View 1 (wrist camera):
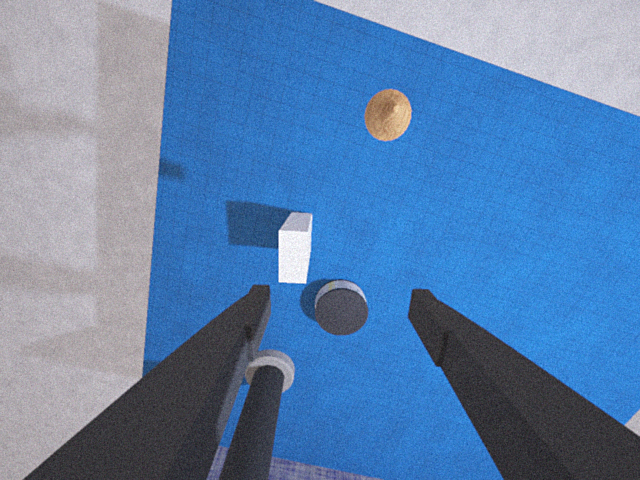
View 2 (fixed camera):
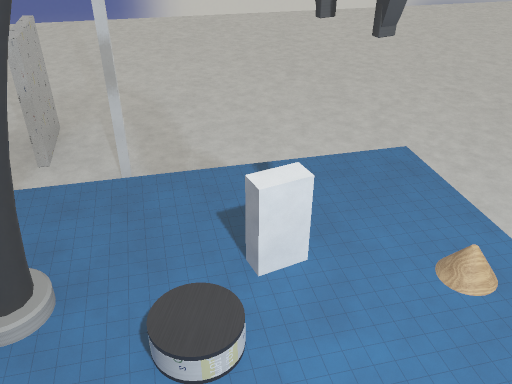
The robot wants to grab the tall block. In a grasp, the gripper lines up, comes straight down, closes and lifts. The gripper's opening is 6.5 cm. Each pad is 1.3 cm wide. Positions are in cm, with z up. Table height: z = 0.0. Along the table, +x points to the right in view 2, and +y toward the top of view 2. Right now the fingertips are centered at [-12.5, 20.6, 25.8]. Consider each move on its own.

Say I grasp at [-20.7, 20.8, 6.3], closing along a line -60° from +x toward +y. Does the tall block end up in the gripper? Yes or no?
Yes

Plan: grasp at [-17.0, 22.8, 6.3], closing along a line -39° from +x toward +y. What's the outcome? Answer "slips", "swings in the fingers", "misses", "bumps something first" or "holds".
holds

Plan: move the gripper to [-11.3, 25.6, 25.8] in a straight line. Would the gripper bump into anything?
No.

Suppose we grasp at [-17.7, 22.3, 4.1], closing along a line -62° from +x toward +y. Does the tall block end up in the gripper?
Yes

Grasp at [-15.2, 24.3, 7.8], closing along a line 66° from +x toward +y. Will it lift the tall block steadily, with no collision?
No

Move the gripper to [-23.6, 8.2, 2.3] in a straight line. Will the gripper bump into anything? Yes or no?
Yes

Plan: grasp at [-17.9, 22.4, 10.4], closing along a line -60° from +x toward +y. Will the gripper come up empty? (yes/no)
no

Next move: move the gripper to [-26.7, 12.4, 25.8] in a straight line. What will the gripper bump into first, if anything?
Nothing

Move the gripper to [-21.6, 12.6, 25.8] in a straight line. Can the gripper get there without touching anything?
Yes.

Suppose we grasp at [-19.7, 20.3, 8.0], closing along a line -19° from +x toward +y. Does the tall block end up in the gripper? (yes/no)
no

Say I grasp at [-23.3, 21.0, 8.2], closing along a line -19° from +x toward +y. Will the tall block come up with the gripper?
No

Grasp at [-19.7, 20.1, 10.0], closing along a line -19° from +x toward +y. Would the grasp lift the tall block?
No.

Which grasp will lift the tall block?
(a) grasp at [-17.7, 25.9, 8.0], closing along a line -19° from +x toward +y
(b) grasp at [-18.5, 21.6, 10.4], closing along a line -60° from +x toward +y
(b)

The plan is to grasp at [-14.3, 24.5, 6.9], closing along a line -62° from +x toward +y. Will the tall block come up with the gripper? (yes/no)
no

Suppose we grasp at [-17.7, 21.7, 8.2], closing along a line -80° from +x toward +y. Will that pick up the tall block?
Yes
